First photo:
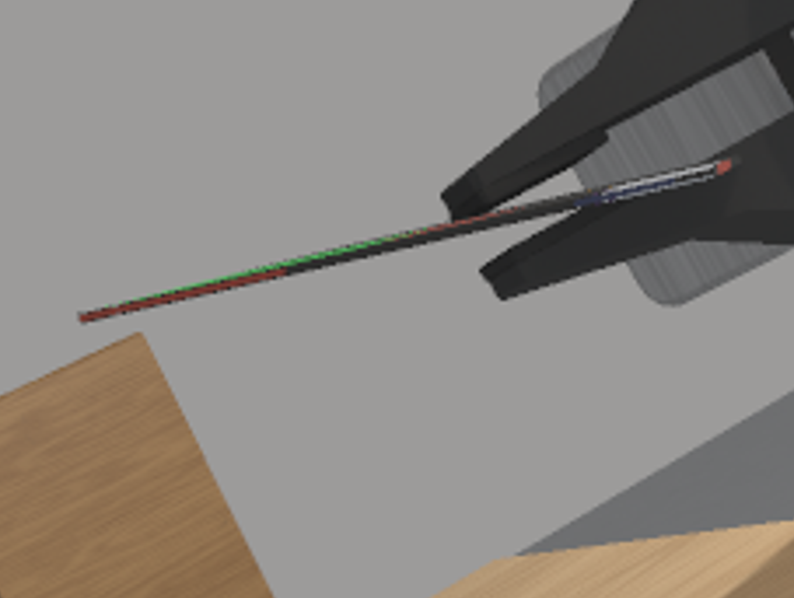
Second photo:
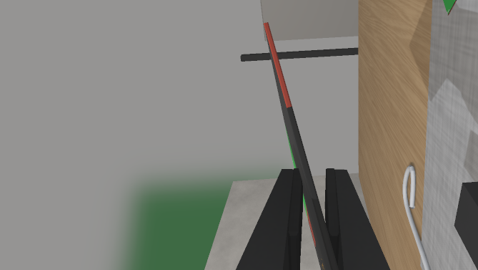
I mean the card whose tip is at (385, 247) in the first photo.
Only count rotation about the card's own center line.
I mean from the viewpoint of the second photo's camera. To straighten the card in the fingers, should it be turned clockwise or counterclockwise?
Clockwise

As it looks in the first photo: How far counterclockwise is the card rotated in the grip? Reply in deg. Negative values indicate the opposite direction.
-16.7
